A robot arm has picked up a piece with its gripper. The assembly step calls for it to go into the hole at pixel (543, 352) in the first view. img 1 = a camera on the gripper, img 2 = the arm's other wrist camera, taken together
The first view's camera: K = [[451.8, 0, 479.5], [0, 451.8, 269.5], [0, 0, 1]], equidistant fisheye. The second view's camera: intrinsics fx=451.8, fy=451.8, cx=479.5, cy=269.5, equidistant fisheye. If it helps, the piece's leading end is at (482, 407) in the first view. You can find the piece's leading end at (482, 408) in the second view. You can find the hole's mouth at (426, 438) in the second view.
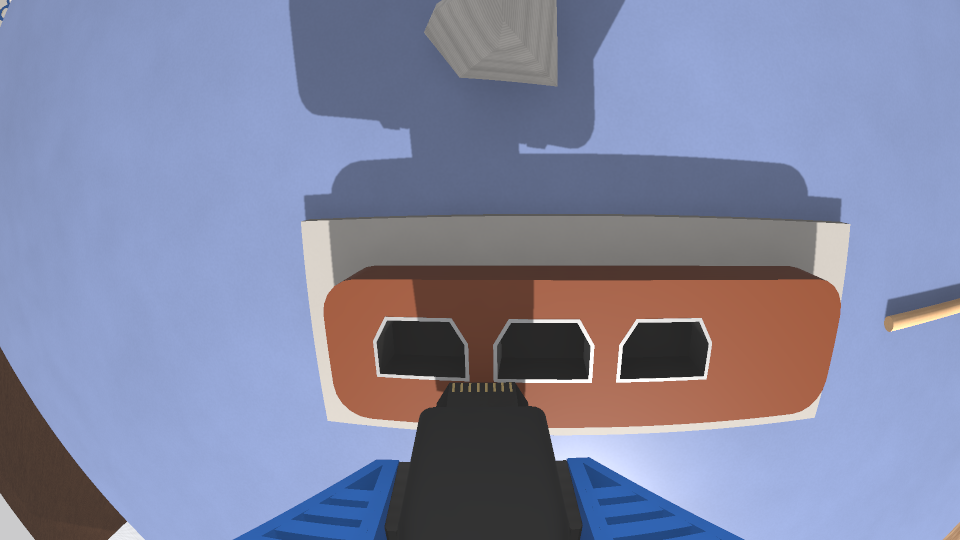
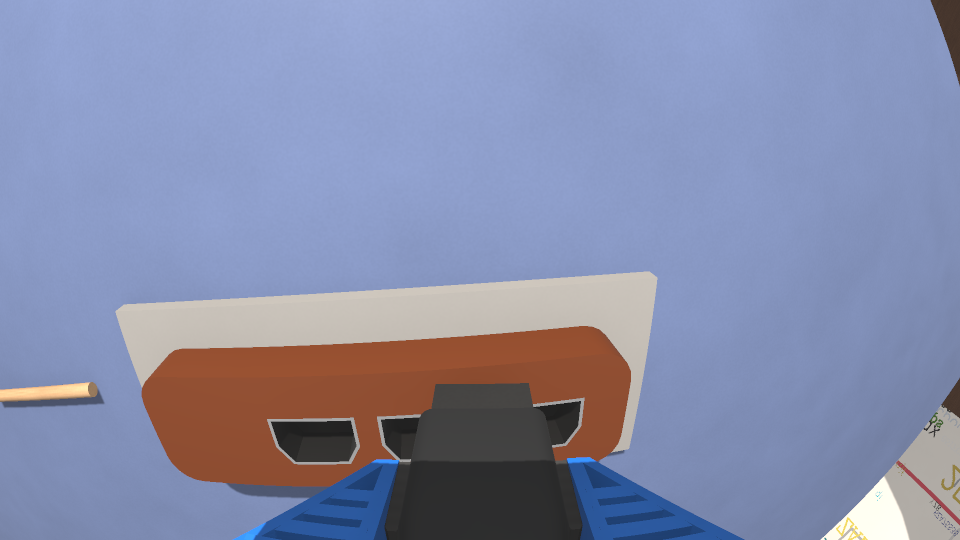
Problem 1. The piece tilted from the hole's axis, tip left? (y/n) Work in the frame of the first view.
yes

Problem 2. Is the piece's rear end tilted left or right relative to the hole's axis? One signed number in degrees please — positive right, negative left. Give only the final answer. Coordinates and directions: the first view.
7

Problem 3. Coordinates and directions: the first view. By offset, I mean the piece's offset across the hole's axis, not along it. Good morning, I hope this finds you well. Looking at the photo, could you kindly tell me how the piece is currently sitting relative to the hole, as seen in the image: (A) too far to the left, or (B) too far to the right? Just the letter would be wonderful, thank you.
A

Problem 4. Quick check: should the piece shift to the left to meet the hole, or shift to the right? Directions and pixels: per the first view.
It should shift to the right.

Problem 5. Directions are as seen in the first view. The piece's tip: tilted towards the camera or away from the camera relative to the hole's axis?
towards

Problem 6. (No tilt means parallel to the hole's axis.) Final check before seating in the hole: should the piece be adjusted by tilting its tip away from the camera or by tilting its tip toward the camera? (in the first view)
It should be adjusted by tilting its tip 3° away from the camera.

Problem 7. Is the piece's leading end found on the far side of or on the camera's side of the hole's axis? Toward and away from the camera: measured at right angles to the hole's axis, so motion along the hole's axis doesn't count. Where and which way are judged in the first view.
far side

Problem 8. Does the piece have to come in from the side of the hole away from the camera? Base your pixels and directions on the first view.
Yes
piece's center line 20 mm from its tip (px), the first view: (482, 467)
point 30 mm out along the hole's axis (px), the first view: (546, 427)
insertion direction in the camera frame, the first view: [0.12, -0.22, 0.97]
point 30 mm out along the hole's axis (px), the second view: (431, 538)
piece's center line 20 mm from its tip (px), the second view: (482, 468)
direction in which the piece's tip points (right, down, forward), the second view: [0.00, -0.28, 0.96]
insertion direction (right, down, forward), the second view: [-0.12, -0.34, 0.93]
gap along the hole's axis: 4.6 mm
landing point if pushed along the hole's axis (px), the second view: (479, 396)
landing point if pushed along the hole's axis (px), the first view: (484, 397)
